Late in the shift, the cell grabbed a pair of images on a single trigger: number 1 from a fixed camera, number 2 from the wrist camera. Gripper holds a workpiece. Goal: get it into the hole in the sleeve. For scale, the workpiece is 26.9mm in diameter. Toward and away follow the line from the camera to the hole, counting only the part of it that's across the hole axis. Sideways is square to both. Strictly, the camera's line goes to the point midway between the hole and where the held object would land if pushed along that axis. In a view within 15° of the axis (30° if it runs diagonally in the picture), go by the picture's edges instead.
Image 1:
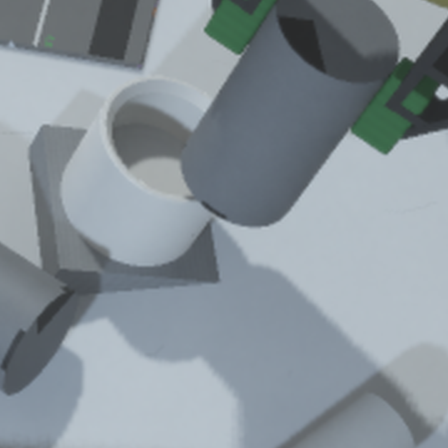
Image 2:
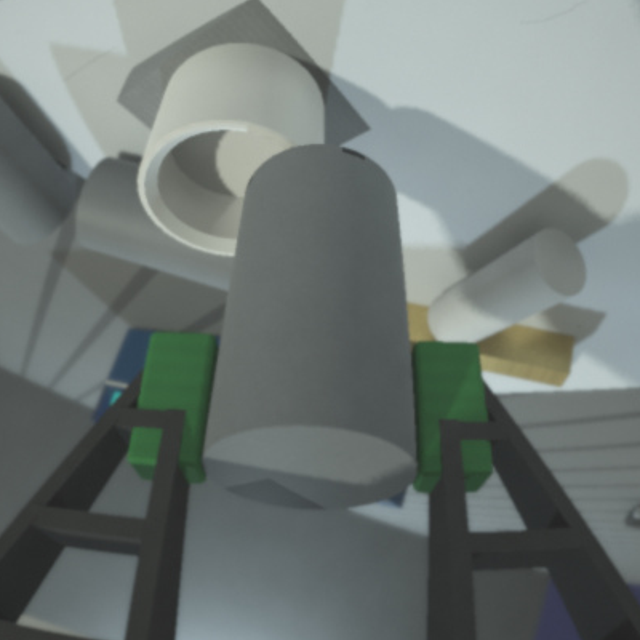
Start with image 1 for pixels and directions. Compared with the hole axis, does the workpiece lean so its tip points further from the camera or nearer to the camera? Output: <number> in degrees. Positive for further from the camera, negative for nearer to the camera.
-3
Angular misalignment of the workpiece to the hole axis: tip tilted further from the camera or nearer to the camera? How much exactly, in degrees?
3° nearer
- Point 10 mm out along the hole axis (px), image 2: [223, 237]
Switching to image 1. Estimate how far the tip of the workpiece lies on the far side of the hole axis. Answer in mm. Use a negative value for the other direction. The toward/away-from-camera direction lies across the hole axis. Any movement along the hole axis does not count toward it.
0
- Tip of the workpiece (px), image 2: [320, 206]
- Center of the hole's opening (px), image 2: [229, 196]
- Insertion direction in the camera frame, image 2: [0.06, -0.84, 0.54]
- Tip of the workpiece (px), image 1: [237, 176]
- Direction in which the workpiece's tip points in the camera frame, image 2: [0.08, -0.81, 0.58]
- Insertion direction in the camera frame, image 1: [-0.30, 0.49, 0.82]
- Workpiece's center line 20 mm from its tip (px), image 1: [276, 120]
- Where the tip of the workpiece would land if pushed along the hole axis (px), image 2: [320, 198]
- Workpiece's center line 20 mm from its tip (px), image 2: [317, 293]
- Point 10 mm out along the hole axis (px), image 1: [190, 112]
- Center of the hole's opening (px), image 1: [173, 138]
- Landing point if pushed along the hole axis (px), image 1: [234, 181]
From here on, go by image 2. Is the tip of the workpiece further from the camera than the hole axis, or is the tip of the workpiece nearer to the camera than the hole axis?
Nearer
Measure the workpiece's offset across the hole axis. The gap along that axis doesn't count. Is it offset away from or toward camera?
Toward
